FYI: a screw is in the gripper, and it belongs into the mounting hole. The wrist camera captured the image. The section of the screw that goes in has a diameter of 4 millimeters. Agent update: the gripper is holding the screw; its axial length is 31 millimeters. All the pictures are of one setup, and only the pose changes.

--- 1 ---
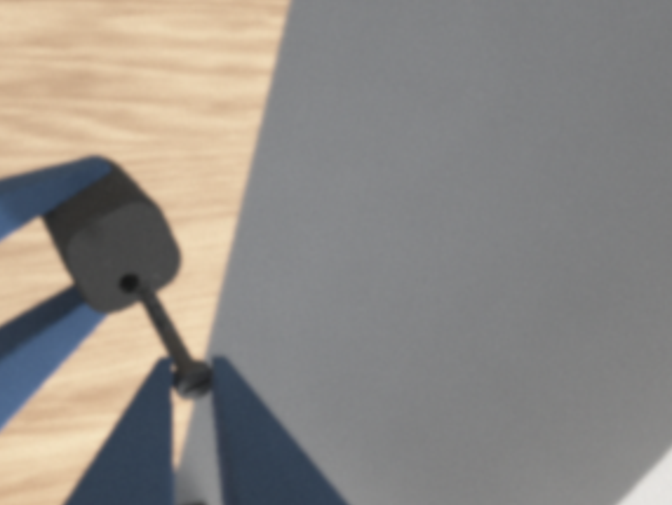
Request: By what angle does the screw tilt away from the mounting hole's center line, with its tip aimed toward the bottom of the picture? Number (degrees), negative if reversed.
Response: -9
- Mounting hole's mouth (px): (129, 283)
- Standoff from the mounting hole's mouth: 6.0 mm

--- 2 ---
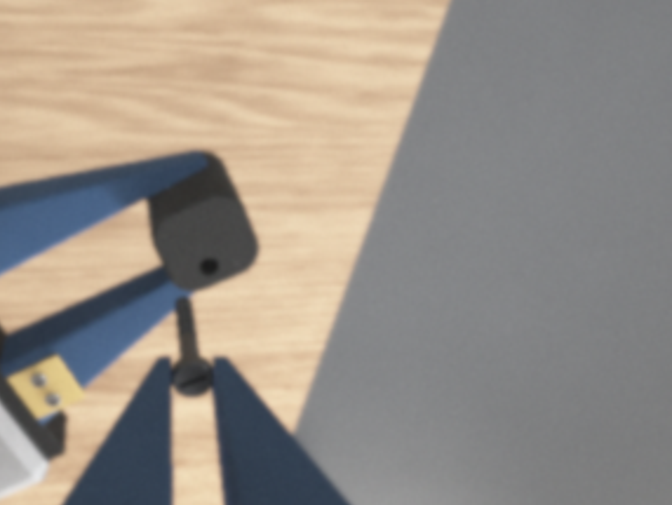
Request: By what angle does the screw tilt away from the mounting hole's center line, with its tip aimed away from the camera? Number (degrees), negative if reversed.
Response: 3
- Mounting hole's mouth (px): (209, 266)
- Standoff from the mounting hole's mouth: 24.3 mm

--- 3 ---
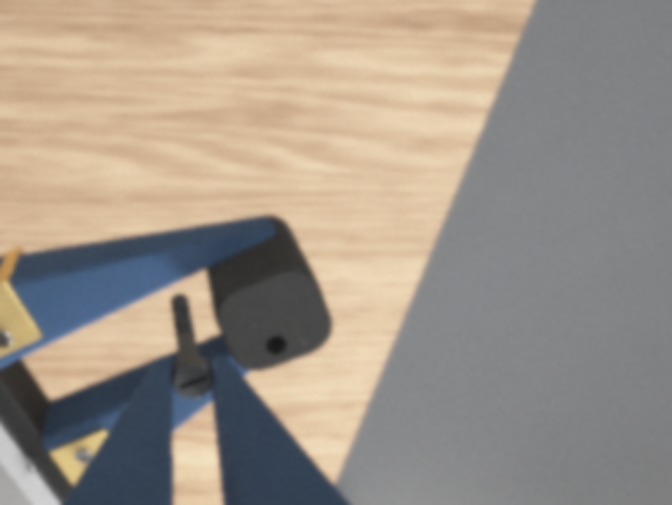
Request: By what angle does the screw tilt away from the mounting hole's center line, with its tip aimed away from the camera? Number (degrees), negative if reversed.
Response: -2
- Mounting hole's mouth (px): (276, 345)
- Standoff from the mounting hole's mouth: 2.0 mm

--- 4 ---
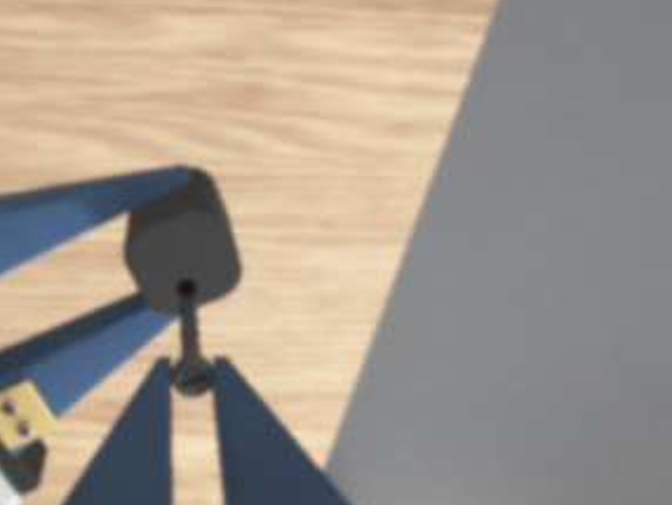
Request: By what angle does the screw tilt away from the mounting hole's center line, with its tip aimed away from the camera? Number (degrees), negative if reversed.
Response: 0
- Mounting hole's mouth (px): (186, 288)
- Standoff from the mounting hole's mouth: 8.2 mm

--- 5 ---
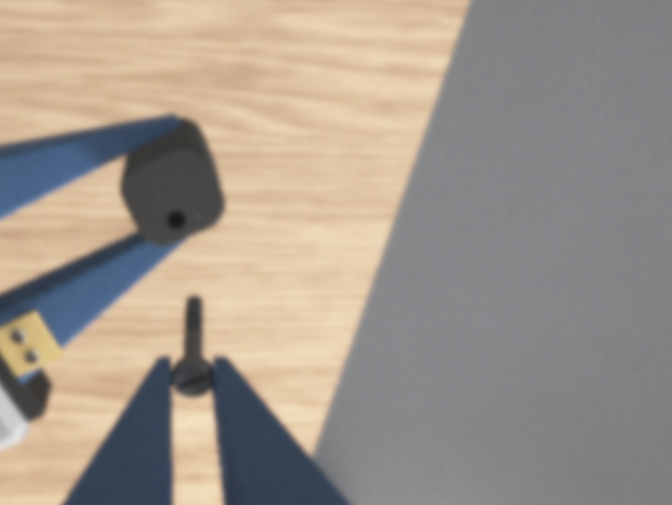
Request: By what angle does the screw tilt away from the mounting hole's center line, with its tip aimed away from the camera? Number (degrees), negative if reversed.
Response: -1
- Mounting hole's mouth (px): (176, 220)
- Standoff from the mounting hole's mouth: 35.5 mm

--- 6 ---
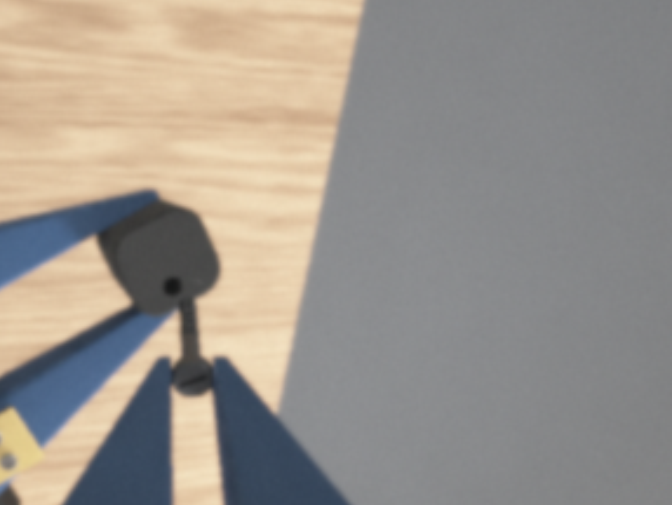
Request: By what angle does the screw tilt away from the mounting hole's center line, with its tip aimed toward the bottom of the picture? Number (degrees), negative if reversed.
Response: -13
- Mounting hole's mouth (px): (172, 286)
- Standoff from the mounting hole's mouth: 19.1 mm
